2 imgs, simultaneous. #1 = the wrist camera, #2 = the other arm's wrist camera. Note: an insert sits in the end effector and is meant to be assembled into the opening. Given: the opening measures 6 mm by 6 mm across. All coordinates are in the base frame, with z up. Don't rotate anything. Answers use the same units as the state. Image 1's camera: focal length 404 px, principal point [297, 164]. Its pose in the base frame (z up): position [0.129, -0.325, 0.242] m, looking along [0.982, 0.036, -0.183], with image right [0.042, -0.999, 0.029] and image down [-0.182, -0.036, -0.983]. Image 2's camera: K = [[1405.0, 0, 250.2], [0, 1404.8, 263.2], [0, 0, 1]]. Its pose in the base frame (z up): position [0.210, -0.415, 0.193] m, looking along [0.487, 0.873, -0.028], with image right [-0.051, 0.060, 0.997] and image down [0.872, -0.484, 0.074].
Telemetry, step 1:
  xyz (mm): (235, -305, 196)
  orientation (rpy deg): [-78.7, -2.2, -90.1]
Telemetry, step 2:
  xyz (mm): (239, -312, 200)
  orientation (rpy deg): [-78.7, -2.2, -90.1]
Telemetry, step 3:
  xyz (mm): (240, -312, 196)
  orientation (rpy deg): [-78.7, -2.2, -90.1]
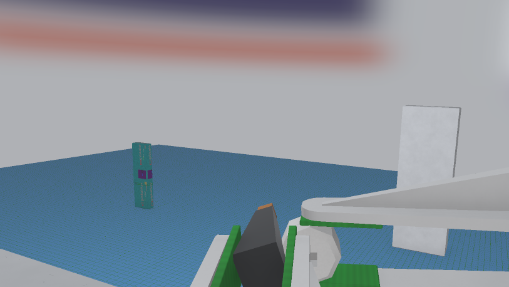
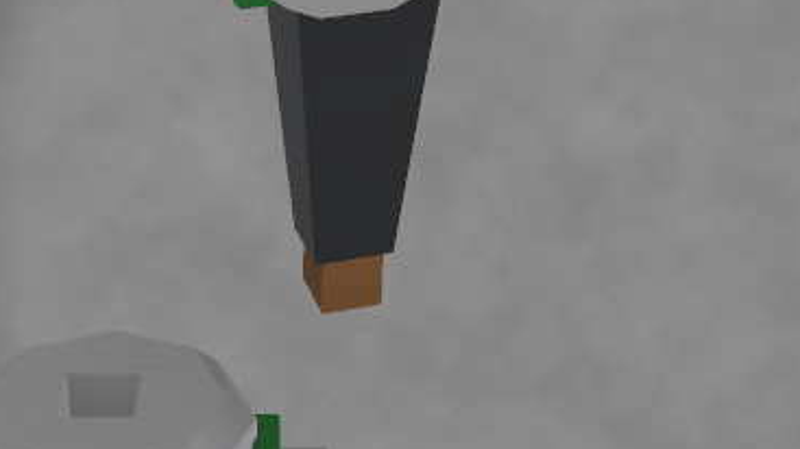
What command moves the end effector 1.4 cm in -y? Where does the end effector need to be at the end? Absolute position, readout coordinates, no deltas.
(240, -326, 196)
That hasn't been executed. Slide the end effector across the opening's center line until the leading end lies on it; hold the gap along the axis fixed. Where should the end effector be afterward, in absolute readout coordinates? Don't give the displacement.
(241, -328, 177)
